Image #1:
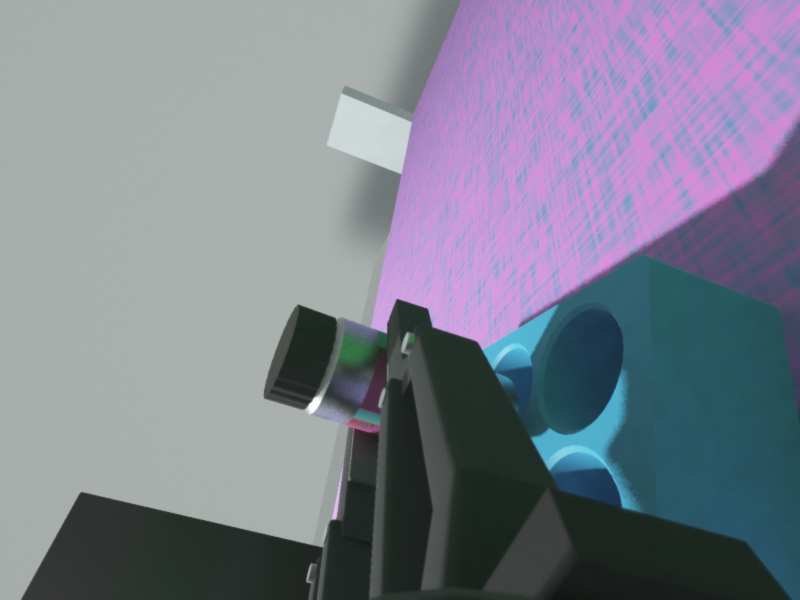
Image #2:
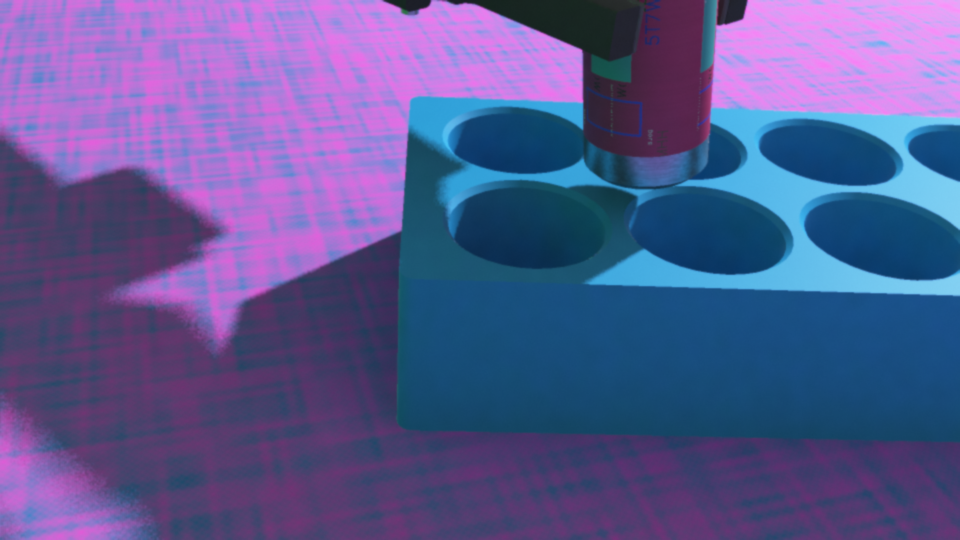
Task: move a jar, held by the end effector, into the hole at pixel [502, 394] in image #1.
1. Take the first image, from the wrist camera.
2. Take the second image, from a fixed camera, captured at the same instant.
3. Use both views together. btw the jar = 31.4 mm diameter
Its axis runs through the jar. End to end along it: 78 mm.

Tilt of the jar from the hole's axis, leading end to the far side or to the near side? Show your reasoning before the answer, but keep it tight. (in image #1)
If it were straight, the jar would be seen about 64° from end-on
It's seen about 57° from end-on
Its rear end leans 64 - 57 = 7° to the near side, so its leading end points to the far side
Answer: far side
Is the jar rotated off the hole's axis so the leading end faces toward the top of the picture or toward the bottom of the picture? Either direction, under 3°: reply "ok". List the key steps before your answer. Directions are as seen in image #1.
Leading end at (495, 420)
50 mm back along its center line: (365, 378)
If it were straight, that would be at (360, 380)
The difference has a component of 4.0 px toward the top of the picture
At about 3.12 px/mm, that's 4.0 / 3.12 = 1.3 mm
Its rear end leans asin(1.3 / 50) = 1° that way, so its leading end points toward the bottom of the picture
Answer: ok
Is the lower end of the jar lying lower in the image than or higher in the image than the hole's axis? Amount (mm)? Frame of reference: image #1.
lower, 9.9 mm
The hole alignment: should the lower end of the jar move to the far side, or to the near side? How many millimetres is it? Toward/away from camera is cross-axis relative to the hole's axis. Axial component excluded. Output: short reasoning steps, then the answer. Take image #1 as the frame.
Image #1: leading end at (495, 420), hole at (502, 394)
Image #2: leading end at (644, 163), hole at (707, 227)
Let g be the gap along the axis, d the offset away from image #1's camera, and s the offset downward in image #1
s ≈ 9.9 mm
In image #1 it looks 0.1 mm out along the axis: 0.9 g + 0.44 d - 0.01 s = 0.1
In image #2 it looks -18.8 mm across the axis (right is positive): 1.0 d - 0.02 s = -18.8
Solving: g = 9.3 mm, d = -18.6 mm
Answer: far side, 18.6 mm
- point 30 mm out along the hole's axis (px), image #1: (433, 372)
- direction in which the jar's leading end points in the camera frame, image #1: [0.89, 0.35, 0.29]
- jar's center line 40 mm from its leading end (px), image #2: (649, 12)
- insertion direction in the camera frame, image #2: [-0.06, 0.83, 0.56]
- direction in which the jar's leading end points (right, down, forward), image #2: [0.07, 0.83, 0.55]
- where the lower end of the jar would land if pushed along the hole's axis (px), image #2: (639, 195)
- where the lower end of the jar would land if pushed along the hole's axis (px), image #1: (518, 427)
